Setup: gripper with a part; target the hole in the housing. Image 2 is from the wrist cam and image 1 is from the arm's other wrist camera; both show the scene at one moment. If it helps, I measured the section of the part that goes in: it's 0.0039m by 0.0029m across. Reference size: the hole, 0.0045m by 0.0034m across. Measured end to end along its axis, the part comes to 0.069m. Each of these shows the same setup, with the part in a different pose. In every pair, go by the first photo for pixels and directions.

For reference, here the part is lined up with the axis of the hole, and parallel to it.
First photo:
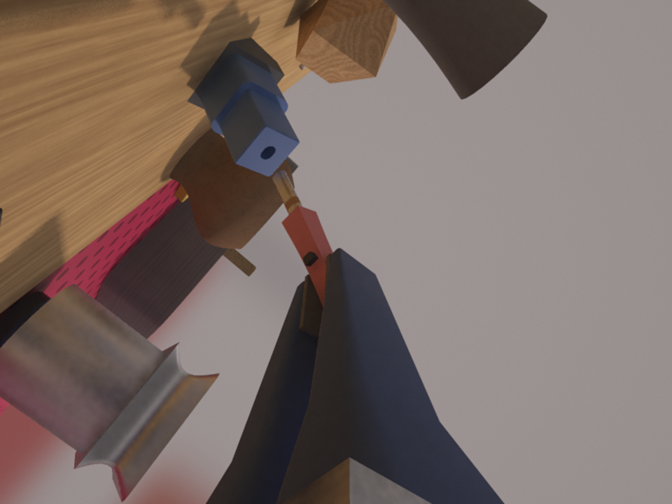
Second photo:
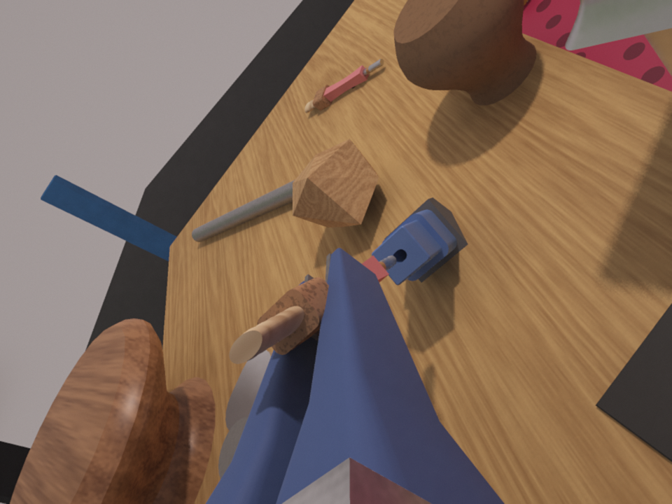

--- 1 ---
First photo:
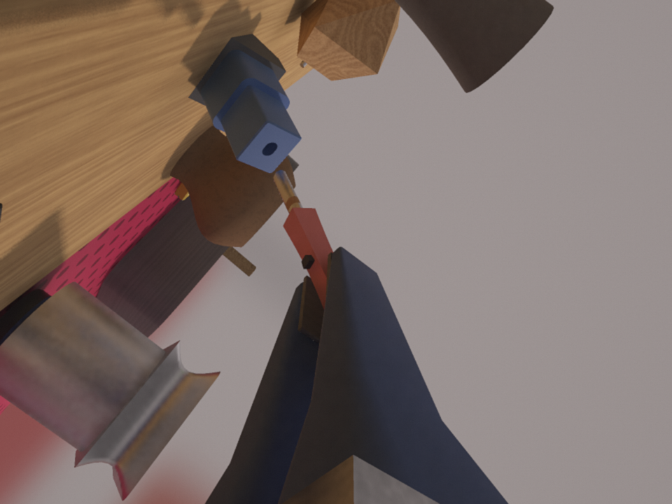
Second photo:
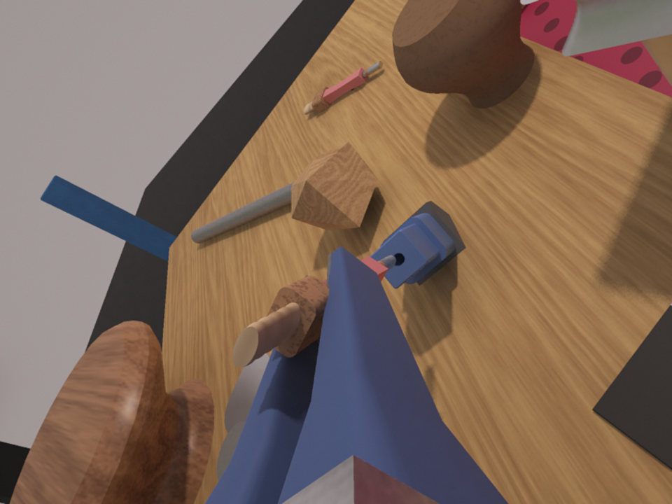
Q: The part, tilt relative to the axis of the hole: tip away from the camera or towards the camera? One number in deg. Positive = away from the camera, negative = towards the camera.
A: 0
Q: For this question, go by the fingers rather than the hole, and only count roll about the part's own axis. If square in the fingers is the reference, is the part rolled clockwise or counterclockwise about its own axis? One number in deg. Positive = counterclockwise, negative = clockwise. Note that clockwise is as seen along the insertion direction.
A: 18
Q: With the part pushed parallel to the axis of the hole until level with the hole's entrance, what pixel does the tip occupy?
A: (268, 153)
